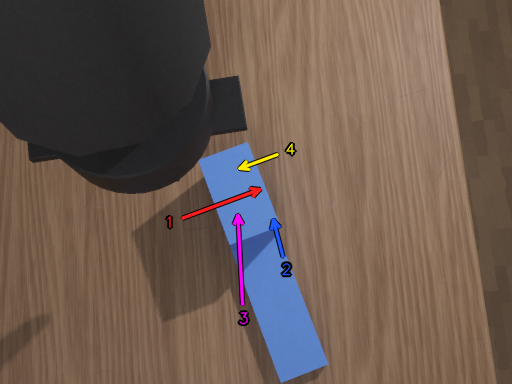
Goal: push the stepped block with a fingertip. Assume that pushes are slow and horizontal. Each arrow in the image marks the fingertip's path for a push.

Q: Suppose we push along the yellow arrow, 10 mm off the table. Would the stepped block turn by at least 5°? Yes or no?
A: Yes
